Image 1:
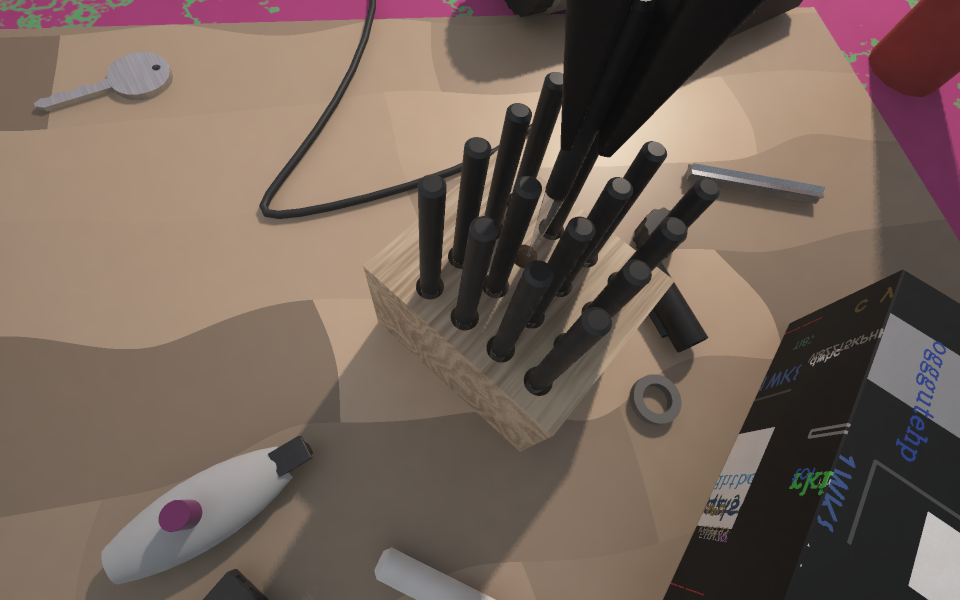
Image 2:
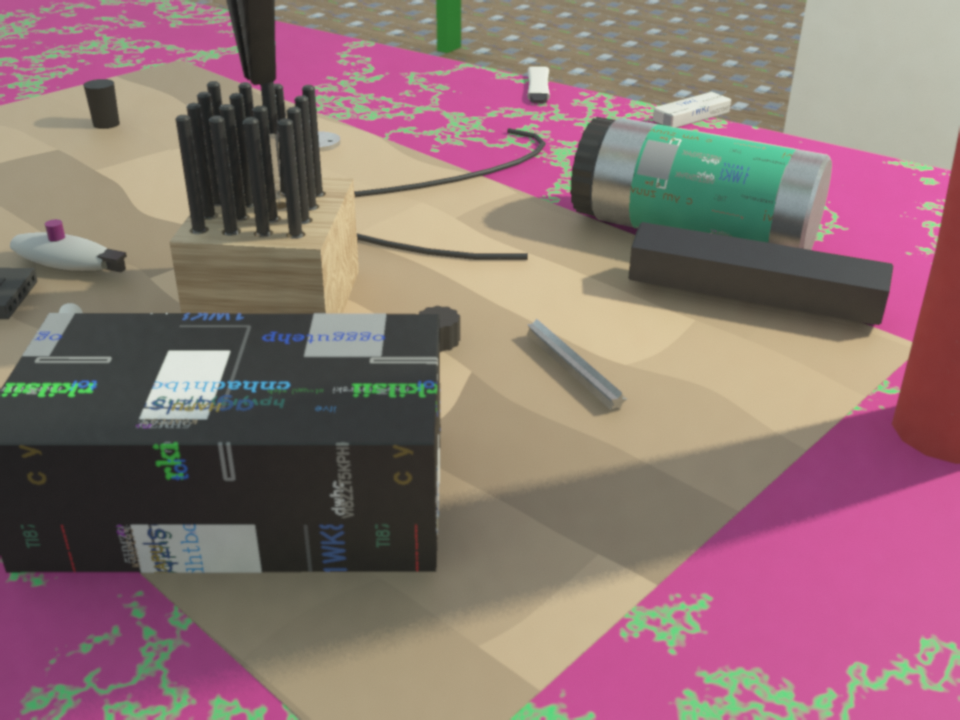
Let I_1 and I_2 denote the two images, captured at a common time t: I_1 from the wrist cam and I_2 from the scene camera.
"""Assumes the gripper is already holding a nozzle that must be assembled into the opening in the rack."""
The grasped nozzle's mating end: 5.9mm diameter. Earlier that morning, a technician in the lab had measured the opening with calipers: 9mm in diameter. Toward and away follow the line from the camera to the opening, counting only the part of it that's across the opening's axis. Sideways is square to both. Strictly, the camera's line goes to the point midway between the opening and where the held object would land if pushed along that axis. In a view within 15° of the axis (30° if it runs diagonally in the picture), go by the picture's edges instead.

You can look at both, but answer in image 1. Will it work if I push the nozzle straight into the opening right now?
Not yet. Shift the nozzle 1.3 mm left. Then guide it straight in.
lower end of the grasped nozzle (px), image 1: [529, 255]
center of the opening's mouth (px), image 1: [524, 256]
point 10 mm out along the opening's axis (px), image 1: [530, 241]
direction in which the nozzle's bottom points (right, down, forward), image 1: [-0.11, 0.38, 0.92]
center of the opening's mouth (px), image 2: [279, 205]
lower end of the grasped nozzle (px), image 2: [279, 203]
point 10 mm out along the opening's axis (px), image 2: [277, 186]
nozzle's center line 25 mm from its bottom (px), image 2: [274, 154]
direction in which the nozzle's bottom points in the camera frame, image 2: [-0.01, 0.84, 0.55]
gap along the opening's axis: 1.8 mm
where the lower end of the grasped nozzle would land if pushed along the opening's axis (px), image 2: [279, 206]
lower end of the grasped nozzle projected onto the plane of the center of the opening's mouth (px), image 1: [528, 257]
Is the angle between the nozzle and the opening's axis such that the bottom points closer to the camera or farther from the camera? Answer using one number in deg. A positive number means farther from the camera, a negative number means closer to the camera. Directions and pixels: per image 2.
0
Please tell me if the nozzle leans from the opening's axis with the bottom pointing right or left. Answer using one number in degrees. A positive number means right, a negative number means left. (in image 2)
0
